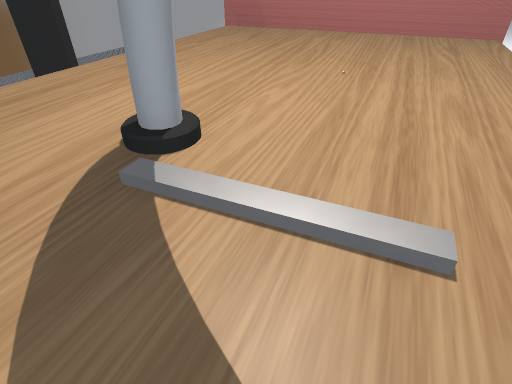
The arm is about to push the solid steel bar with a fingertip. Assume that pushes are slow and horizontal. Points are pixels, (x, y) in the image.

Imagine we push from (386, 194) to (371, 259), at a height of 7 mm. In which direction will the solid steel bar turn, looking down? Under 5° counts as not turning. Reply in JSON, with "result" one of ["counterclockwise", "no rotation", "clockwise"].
{"result": "clockwise"}
